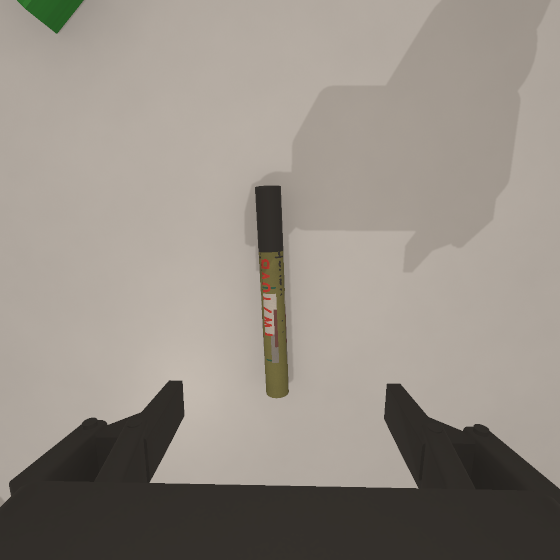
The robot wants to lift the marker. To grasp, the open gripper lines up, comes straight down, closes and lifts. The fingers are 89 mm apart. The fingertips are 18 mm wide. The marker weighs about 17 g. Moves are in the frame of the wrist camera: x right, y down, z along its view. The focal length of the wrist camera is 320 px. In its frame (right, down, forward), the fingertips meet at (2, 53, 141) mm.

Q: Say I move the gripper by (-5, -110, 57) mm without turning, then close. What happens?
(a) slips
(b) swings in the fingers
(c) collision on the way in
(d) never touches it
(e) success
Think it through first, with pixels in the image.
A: Open fingertips: (203, 188) and (347, 188)
Their height above the table: 9 mm
Way in: clear.
The fingers overlap it by 7 mm from their tips.
Width at the pads: 15 mm
Once gripped, the pads press on it about 5° from head-on.
Weight: about 17 g
Center of mass: (272, 295), 66 mm horizontally from the middle of where it's gripped
The pads can hold that.
Answer: e
